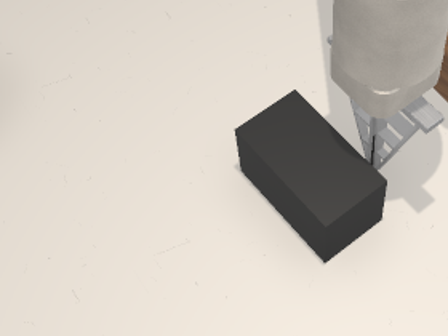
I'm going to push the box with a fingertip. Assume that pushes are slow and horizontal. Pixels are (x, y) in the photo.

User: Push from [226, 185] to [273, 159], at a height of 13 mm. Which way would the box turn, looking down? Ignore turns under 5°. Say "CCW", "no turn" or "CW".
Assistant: CW
